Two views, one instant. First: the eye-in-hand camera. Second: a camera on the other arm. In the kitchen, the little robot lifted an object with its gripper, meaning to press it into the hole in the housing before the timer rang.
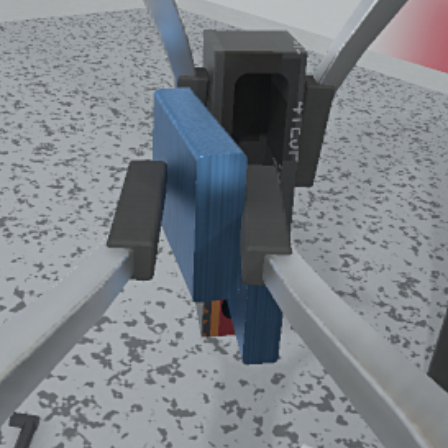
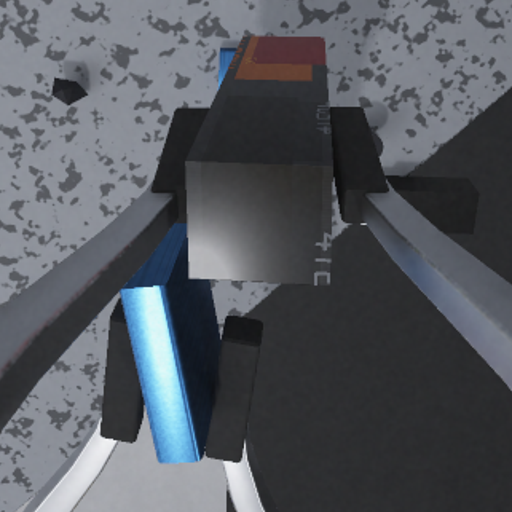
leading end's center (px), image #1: [171, 149]
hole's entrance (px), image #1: [258, 138]
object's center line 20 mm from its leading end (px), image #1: [195, 189]
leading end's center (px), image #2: [161, 242]
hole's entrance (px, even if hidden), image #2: [271, 213]
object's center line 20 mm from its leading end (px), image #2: [179, 333]
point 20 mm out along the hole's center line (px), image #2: [271, 306]
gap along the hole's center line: 6.7 mm
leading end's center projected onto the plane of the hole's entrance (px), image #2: [159, 210]
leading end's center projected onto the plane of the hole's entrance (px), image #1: [169, 137]
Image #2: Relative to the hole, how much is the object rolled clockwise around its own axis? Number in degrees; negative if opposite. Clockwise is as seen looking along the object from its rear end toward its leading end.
0
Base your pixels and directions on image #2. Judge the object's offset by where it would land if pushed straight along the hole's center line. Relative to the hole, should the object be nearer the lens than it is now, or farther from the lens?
Nearer
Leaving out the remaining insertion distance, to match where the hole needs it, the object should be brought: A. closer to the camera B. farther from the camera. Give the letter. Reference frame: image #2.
A
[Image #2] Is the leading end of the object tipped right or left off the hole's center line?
left
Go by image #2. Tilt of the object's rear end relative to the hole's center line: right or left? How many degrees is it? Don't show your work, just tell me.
right, 8°
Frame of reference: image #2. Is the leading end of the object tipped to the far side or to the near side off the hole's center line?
far side
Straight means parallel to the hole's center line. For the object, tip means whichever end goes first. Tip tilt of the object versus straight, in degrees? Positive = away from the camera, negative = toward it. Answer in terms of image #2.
+2°
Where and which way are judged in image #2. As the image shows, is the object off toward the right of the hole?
No
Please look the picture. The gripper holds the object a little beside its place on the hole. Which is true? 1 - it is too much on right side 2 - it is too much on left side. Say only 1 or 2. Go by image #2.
2
